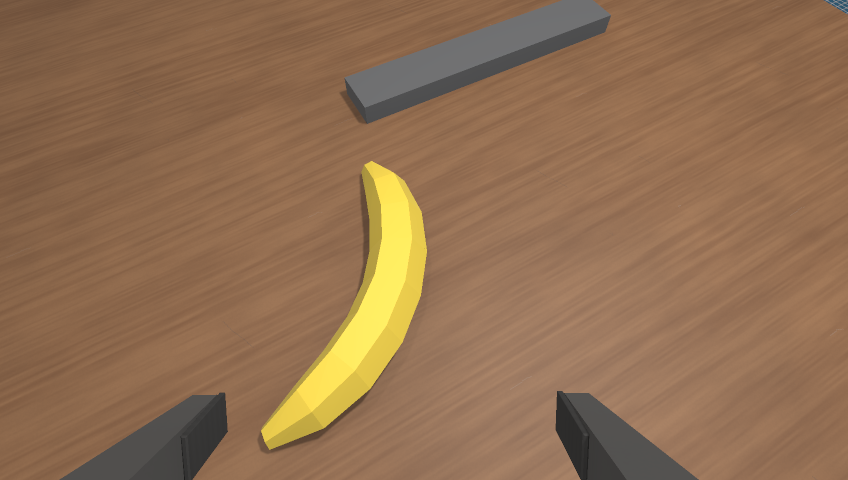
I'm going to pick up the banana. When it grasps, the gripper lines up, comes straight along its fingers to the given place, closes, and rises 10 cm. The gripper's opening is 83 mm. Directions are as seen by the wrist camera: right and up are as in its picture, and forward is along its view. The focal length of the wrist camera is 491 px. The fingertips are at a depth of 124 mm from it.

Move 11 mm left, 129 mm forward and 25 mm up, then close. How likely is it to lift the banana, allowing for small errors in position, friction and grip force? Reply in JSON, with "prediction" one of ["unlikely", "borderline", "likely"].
{"prediction": "borderline"}

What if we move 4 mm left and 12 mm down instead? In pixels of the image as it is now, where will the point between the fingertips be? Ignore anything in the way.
(376, 459)

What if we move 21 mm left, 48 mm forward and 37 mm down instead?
(341, 468)

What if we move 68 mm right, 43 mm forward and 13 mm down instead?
(599, 404)
